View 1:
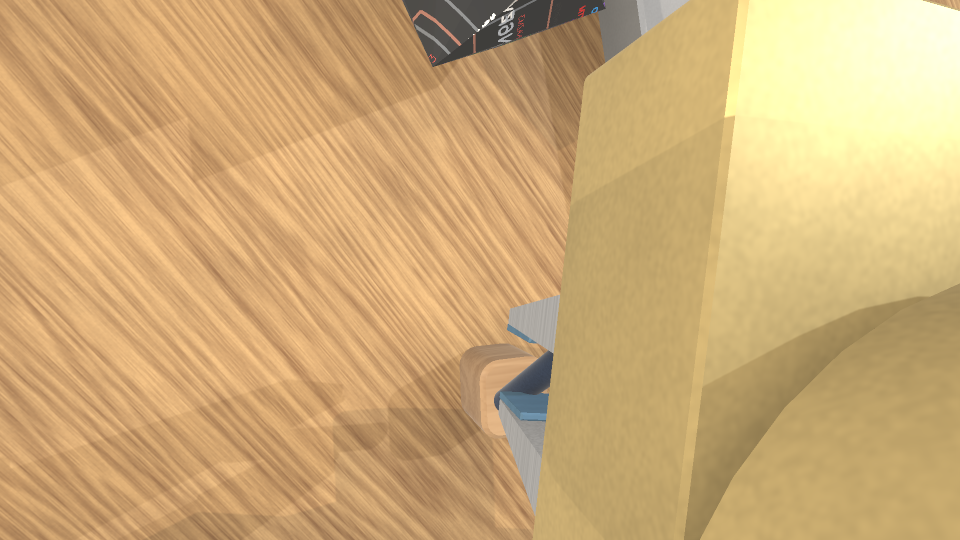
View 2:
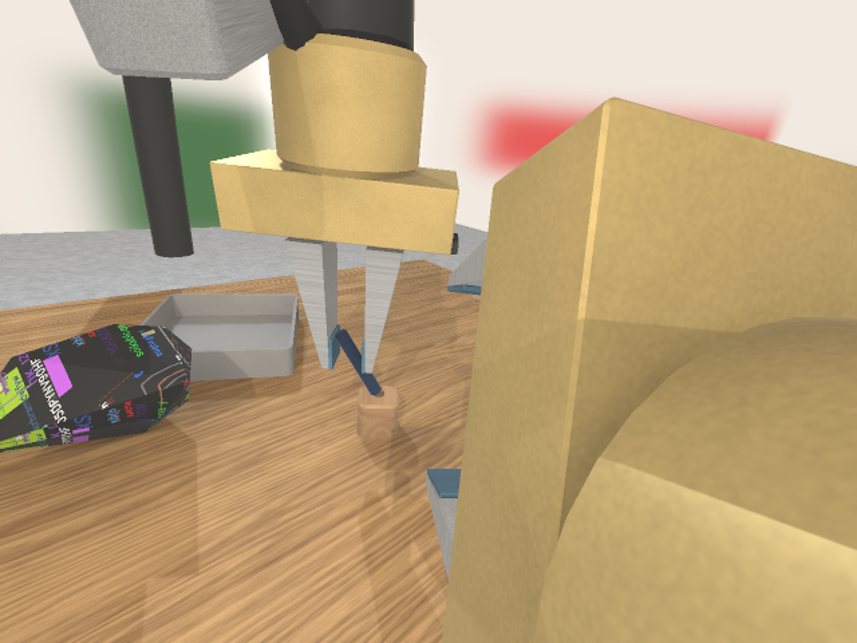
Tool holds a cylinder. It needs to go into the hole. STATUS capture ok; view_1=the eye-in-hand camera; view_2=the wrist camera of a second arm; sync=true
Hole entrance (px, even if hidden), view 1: (520, 397)
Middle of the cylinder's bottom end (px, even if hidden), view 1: (504, 402)
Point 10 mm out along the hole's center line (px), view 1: (533, 406)
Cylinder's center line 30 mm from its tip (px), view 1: (545, 371)
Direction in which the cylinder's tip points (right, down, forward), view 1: [-0.32, 0.45, 0.83]
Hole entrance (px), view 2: (378, 393)
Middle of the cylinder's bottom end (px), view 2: (376, 392)
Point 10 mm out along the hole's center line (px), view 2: (379, 379)
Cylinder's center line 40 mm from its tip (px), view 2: (342, 336)
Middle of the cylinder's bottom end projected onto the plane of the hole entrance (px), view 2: (376, 401)
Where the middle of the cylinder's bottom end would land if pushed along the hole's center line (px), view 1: (497, 396)

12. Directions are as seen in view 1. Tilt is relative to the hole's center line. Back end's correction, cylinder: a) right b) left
b

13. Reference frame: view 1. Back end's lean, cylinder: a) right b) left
a

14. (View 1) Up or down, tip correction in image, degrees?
Up 30.4°

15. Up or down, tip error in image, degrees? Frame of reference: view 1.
Down 30.4°

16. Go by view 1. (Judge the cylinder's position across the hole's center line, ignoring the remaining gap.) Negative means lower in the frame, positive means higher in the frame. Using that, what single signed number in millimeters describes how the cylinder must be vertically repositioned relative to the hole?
-1.2 mm

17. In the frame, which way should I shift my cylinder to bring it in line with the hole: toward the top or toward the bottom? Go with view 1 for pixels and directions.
bottom

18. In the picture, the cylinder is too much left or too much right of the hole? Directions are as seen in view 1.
Too much left

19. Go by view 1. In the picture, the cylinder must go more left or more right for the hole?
More right

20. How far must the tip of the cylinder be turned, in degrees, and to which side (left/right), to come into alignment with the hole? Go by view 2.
30.4 degrees, left
